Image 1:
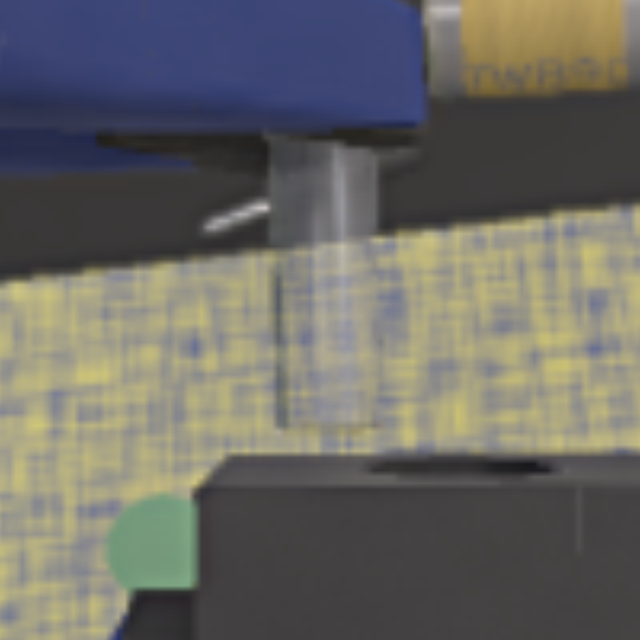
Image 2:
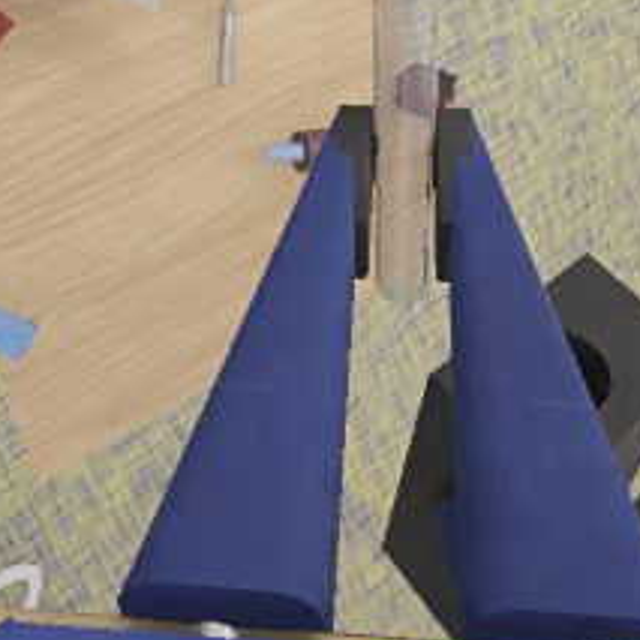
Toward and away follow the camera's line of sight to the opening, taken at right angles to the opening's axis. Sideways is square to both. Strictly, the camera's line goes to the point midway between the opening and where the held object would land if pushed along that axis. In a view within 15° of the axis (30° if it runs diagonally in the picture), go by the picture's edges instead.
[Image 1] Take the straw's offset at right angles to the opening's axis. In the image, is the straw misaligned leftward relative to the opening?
Yes
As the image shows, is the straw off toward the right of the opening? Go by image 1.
No
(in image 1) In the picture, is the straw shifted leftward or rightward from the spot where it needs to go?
It's shifted leftward.
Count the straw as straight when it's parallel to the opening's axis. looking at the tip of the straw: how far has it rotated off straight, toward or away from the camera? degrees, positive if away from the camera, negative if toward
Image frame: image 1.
-8°
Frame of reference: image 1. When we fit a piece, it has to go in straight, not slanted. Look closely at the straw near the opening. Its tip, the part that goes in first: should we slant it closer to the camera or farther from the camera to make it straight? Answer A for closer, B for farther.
B
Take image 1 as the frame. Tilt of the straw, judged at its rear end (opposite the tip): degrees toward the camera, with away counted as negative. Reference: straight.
-8°
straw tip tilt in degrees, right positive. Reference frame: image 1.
2
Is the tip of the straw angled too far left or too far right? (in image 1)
Too far right
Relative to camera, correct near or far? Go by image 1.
Near
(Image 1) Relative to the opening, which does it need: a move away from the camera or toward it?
toward
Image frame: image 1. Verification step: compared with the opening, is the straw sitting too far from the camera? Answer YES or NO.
YES
